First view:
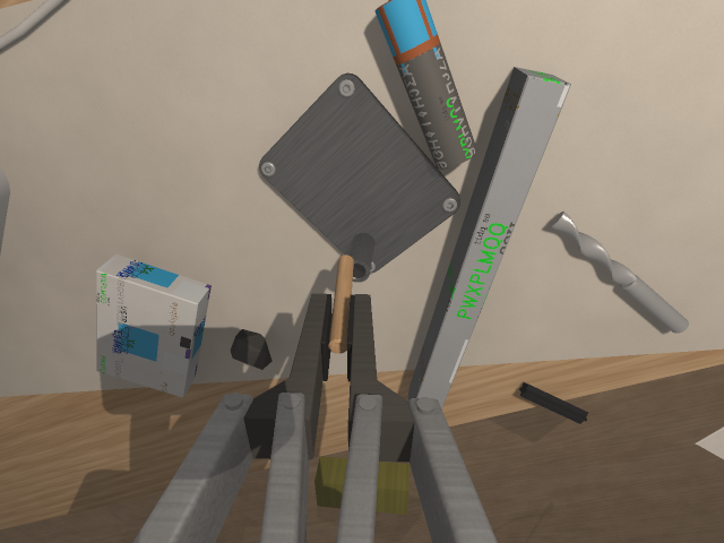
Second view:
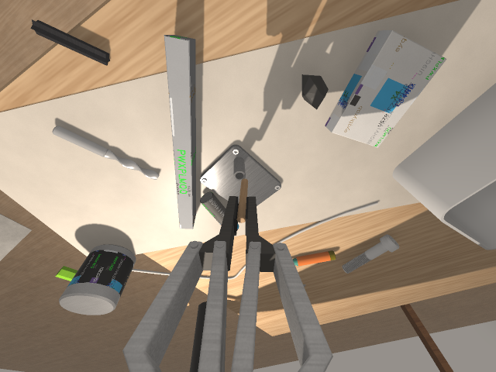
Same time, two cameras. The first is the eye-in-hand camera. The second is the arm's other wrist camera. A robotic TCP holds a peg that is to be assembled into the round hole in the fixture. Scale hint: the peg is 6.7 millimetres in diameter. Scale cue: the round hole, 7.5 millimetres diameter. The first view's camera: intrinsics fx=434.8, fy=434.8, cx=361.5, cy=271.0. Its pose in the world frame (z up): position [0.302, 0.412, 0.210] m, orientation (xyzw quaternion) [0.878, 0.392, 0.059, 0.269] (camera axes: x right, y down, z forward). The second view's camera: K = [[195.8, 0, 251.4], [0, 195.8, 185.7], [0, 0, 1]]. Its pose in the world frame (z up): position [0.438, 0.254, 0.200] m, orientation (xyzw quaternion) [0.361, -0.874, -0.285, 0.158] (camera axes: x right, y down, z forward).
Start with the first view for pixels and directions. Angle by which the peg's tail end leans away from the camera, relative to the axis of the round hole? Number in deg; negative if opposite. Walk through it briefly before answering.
Tip at (346, 260)
50 mm back along its center line: (339, 340)
If it were straight, that would be at (325, 333)
The difference has a component of 3.9 px away from the camera
At about 2.23 px/mm, that's 3.9 / 2.23 = 1.7 mm
Its tail end leans asin(1.7 / 50) = 2° that way, so its tip points towards the camera
=> 2

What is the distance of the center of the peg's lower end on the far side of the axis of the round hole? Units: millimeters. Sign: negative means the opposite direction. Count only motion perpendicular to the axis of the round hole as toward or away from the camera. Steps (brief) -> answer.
The first view: tip at (346, 260), round hole at (357, 271)
The second view: tip at (244, 181), round hole at (239, 176)
Let g be the gap along the axis, d the offset away from the first view's camera, and s the offset to the right in the first view
s ≈ -5.9 mm
In the first view it looks -3.7 mm out along the axis: 0.53 g + 0.85 d + 0.02 s = -3.7
In the second view it looks 4.8 mm out along the axis: 0.57 g - 0.8 d - 0.17 s = 4.8
Solving: g = 0.4 mm, d = -4.5 mm
=> -4.5

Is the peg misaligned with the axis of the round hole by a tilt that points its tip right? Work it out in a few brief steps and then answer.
Tip at (346, 260)
50 mm back along its center line: (339, 340)
If it were straight, that would be at (325, 333)
The difference has a component of 14.4 px right
At about 2.93 px/mm, that's 14.4 / 2.93 = 4.9 mm
Its tail end leans asin(4.9 / 50) = 6° that way, so its tip points left
=> No
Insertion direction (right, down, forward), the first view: [0.11, -0.52, 0.85]
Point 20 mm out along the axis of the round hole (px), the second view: (240, 189)
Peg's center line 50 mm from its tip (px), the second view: (241, 216)
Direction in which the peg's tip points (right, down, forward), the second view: [0.02, -0.57, 0.82]
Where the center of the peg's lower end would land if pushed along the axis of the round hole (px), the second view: (244, 180)
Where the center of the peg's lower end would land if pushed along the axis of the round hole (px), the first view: (346, 259)

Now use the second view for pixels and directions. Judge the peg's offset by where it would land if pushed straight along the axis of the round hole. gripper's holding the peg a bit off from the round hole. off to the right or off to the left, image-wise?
to the right
